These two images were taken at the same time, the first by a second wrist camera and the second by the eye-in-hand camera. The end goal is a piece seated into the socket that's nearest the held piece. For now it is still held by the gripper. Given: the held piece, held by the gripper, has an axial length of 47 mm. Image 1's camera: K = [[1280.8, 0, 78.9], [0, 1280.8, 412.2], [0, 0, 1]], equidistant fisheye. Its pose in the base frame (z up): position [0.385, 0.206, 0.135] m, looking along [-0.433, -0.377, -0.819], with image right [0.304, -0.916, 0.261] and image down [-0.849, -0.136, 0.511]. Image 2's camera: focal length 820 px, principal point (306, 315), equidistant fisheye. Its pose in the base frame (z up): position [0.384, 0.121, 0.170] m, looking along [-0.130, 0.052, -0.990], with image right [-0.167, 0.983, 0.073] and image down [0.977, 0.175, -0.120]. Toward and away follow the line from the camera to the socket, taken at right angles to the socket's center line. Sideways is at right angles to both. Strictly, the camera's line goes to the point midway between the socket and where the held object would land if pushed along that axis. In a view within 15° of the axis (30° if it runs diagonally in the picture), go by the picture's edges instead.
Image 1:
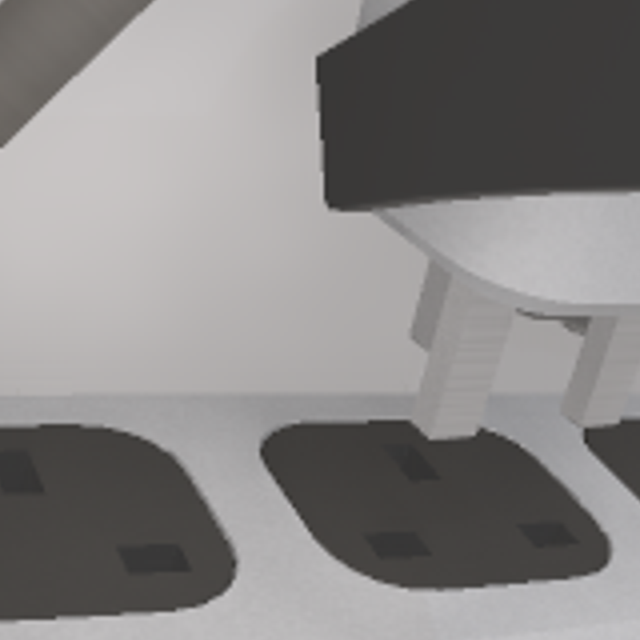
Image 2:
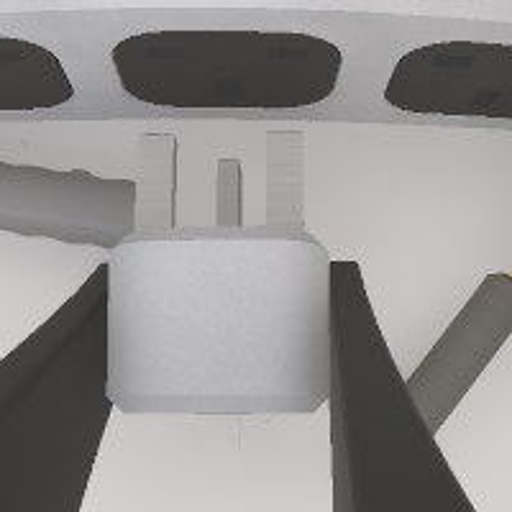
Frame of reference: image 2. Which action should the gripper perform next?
Turn the piece 4° clockwise, as seen from its tail end. Then guide it straight in.
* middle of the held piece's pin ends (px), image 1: (472, 383)
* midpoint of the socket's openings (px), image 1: (438, 494)
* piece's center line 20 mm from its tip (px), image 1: (519, 228)
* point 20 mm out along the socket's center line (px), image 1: (485, 351)
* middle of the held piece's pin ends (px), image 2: (226, 151)
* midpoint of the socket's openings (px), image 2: (227, 74)
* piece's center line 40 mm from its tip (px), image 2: (224, 371)
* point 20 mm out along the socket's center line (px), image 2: (224, 174)
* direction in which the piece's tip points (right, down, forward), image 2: [-0.01, -0.99, 0.12]
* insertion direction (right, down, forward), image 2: [0.00, -0.99, 0.12]
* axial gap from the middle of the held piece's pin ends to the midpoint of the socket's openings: 15.5 mm
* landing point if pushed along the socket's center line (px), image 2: (228, 74)
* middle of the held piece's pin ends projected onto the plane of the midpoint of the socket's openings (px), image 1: (436, 493)

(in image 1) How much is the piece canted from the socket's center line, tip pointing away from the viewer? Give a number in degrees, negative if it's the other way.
0
